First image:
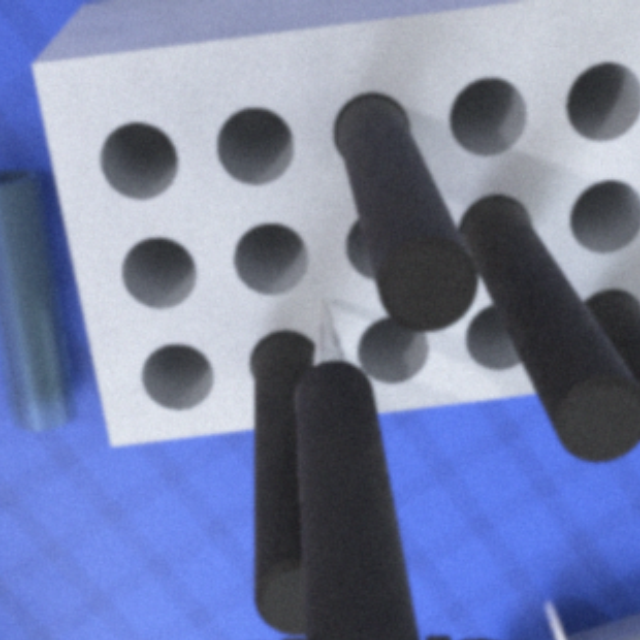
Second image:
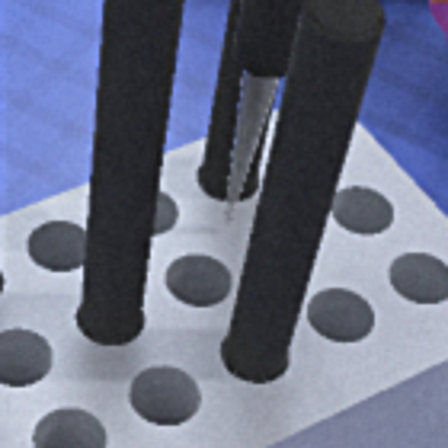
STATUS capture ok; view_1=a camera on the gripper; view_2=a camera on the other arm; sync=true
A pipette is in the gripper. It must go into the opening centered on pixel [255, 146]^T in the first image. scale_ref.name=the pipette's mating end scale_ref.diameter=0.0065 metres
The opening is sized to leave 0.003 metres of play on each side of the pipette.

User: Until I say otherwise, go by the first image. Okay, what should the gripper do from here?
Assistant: Shift the pipette 8.9 mm to the left and 26.4 mm toward the viewer. Then guide it straight in.
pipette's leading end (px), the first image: x=323, y=302
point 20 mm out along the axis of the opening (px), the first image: x=255, y=177
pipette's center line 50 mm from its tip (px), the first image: x=337, y=417
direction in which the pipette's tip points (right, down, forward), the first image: [-0.04, -0.44, 0.90]
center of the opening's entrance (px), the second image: x=340, y=315
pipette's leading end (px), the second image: x=226, y=222
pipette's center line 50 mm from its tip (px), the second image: x=274, y=20
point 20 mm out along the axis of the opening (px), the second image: x=364, y=245
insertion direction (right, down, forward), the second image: [-0.05, 0.60, 0.80]
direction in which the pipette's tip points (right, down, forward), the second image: [-0.07, 0.59, 0.81]
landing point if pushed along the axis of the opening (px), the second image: x=225, y=230
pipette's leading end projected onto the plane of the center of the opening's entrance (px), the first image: x=323, y=297
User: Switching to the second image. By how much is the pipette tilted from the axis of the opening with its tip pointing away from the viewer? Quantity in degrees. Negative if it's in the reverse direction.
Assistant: +0.3
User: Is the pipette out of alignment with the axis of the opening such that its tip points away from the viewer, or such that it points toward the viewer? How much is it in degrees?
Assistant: away, 0.3 degrees
